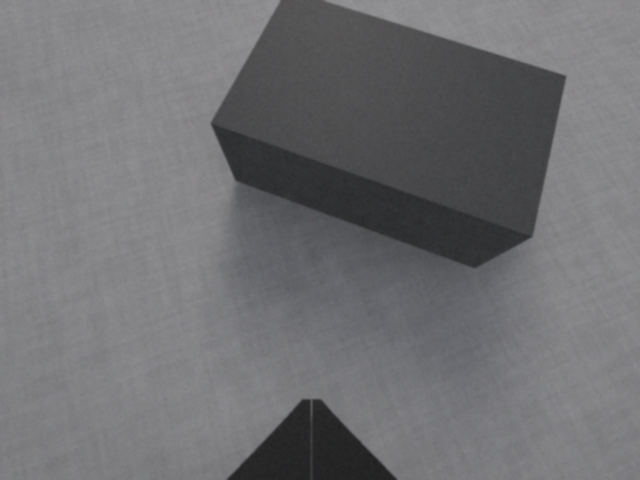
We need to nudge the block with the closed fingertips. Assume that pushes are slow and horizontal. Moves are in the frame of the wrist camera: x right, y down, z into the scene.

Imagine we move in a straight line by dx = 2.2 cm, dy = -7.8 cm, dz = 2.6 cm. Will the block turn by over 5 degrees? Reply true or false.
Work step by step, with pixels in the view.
The push goes from [311, 406] to [370, 175].
In the view, it goes mostly up.
The center of mass is at [383, 133]. Projected to the push's height, it's at [377, 154].
The push's line passes through the center of mass.
Pushing up, through the center of mass, slides it with almost no turn.
Answer: false

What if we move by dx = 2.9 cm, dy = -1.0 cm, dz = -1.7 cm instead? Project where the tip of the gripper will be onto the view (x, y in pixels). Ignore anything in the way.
[417, 399]
